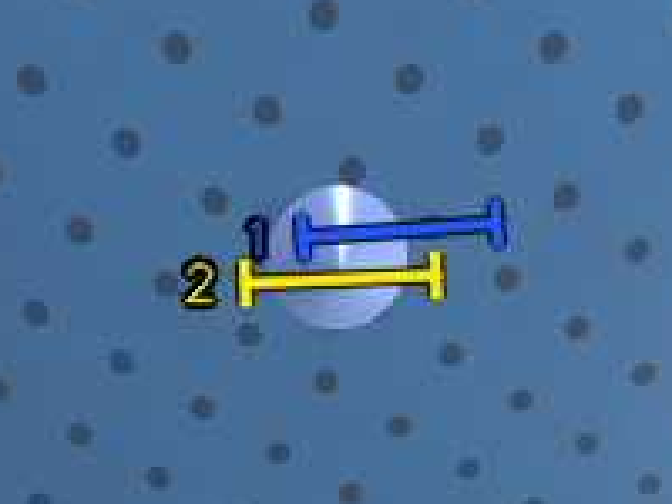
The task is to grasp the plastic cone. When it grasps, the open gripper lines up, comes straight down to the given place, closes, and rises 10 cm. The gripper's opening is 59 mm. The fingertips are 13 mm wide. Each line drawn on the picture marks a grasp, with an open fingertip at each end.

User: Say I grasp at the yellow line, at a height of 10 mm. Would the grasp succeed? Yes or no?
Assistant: No
